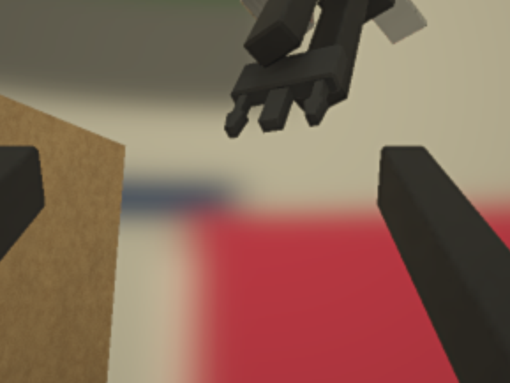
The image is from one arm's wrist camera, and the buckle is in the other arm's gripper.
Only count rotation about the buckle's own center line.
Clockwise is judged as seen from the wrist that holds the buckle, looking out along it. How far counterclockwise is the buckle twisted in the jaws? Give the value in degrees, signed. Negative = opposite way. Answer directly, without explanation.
19
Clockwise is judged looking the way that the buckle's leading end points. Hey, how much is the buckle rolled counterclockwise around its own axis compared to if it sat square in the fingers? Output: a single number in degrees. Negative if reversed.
19
